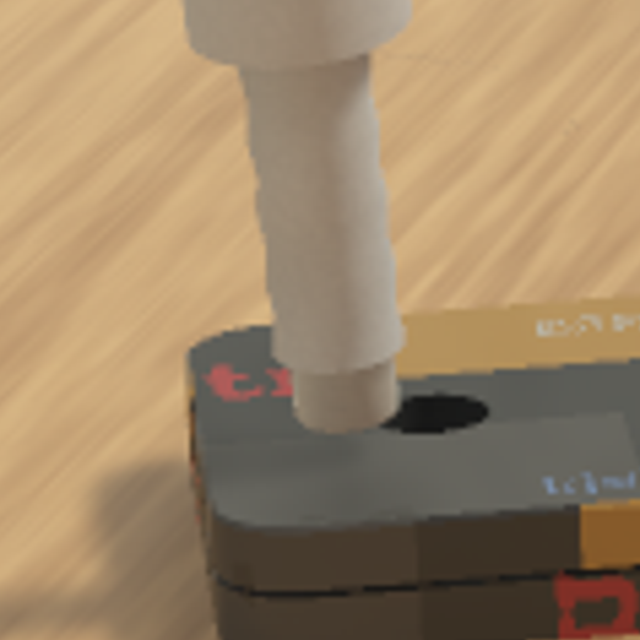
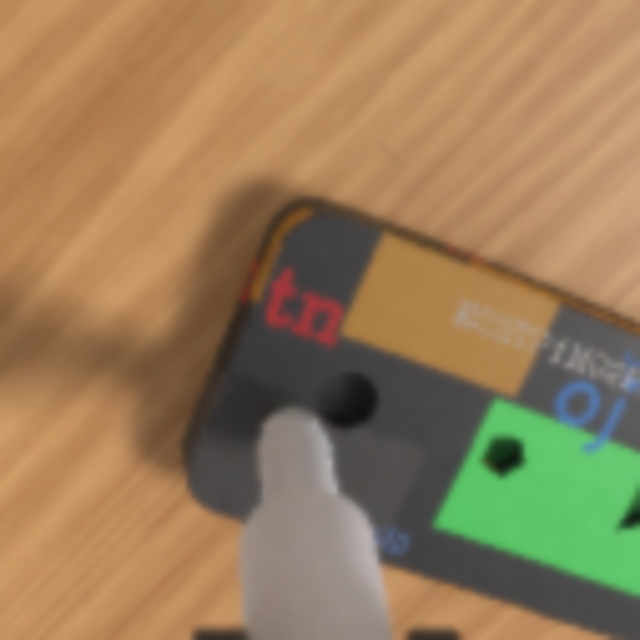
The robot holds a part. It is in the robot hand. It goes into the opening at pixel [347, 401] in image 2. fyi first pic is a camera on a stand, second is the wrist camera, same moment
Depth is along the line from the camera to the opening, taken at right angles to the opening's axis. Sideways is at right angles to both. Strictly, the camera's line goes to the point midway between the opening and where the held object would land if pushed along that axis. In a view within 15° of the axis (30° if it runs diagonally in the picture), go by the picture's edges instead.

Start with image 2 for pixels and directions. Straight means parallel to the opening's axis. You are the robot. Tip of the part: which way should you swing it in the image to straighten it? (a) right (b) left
b
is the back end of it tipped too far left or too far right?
left
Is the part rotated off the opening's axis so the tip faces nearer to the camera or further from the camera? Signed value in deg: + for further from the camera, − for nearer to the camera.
-1
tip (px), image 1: (347, 411)
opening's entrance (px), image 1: (431, 414)
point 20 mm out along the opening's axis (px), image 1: (416, 168)
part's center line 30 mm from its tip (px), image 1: (303, 50)
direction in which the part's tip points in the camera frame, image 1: [0.11, 0.87, 0.47]
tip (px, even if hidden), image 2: (291, 432)
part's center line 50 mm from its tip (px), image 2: (316, 626)
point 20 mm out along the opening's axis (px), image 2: (374, 456)
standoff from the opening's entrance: 3.0 mm
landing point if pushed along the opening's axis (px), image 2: (288, 424)
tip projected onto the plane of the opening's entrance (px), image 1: (350, 448)
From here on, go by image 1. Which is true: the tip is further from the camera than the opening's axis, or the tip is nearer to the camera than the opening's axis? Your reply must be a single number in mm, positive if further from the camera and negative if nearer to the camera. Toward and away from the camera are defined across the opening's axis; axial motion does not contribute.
-6.8
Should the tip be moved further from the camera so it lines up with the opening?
yes
